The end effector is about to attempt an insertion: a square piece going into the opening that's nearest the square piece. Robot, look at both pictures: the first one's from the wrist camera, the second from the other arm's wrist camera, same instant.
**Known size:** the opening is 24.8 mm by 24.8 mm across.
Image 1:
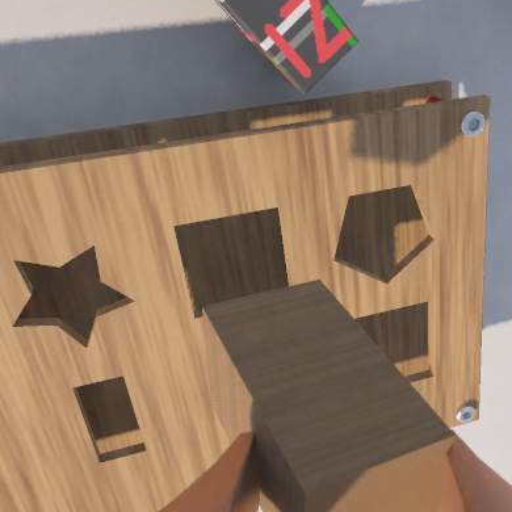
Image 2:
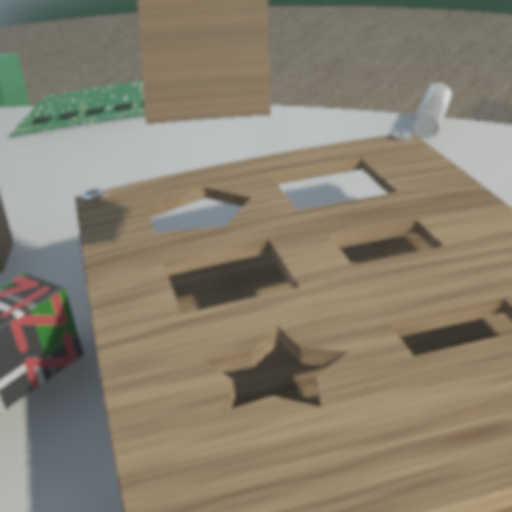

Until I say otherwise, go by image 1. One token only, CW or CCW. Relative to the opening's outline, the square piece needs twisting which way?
CCW
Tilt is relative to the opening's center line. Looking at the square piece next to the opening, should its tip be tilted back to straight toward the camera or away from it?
Its tip should be tilted back away from the camera.
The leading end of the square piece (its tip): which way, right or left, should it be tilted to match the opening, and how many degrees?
Right, 8°
